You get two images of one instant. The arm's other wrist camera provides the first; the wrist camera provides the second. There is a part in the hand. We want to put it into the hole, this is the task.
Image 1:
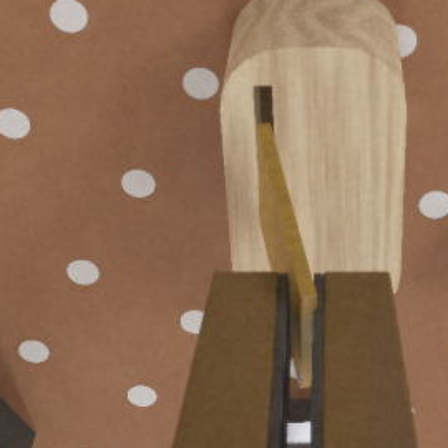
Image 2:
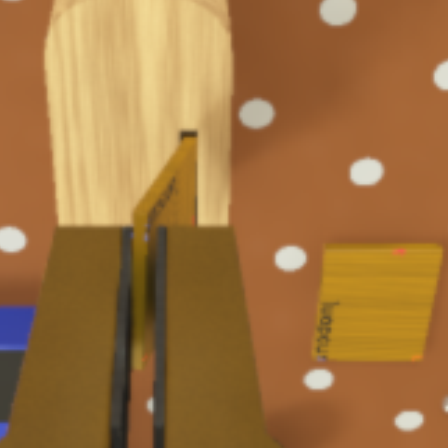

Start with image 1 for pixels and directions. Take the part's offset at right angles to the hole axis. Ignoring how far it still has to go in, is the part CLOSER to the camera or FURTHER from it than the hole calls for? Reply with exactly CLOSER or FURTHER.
FURTHER

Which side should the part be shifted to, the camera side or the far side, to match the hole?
The camera side, 1.0 mm.

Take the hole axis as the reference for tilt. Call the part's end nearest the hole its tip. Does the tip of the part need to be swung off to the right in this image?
Yes.

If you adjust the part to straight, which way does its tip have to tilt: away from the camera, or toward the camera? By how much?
Away from the camera, 14 degrees
